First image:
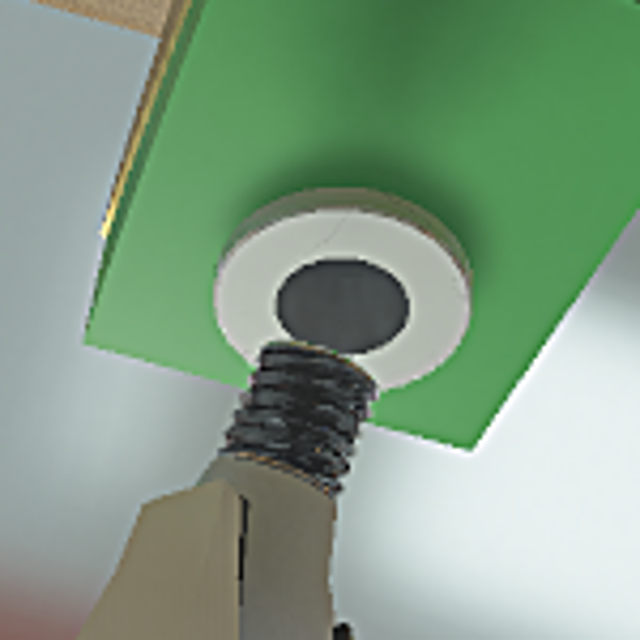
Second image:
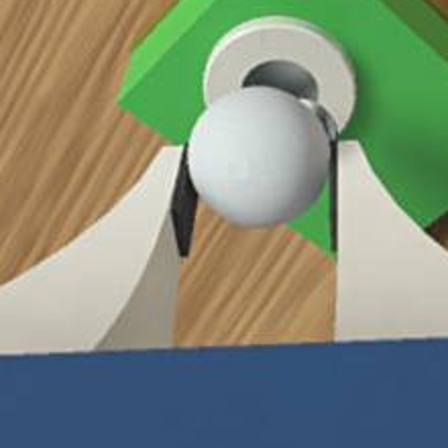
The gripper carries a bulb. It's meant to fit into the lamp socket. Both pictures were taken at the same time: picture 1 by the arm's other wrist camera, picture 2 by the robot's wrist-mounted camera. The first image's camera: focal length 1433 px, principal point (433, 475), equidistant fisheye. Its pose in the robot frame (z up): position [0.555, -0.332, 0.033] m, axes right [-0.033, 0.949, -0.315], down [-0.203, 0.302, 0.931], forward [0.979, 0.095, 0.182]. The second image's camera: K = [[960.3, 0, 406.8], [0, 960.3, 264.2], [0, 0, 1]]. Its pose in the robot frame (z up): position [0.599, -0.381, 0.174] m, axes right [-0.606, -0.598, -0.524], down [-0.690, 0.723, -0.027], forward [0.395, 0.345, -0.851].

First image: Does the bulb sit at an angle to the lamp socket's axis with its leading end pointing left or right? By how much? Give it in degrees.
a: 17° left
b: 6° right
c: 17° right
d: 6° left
c
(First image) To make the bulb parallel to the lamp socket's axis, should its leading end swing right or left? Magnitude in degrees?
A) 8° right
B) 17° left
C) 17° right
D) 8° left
B
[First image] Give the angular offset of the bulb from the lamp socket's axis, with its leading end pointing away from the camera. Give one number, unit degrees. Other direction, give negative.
-23
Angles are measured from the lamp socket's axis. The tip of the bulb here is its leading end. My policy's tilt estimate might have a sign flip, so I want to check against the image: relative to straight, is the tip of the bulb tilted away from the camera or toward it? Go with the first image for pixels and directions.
The tip is tilted toward the camera.
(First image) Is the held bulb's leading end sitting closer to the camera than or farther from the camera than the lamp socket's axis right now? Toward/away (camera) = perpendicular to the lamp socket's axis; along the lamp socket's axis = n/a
Closer
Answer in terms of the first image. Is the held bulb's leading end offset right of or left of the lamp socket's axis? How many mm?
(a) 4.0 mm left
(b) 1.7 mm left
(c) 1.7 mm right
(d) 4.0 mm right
b
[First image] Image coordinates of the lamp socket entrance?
(342, 308)
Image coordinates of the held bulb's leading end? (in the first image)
(320, 369)
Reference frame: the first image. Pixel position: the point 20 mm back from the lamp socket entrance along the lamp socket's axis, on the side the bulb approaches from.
(335, 460)
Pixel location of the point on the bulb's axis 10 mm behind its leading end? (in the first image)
(282, 466)
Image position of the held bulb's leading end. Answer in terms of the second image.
(303, 135)
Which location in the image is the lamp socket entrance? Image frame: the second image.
(280, 94)
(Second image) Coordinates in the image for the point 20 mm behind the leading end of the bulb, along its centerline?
(269, 153)
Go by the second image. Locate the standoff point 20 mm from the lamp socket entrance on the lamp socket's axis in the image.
(275, 162)
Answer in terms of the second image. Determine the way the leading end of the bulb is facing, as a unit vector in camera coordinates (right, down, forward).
[0.14, -0.25, 0.96]
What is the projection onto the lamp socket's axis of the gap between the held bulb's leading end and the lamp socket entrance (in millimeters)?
12.4
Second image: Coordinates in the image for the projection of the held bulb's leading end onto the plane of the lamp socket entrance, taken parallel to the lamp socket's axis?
(305, 95)
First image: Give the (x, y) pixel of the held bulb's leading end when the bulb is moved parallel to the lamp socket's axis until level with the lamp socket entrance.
(326, 278)
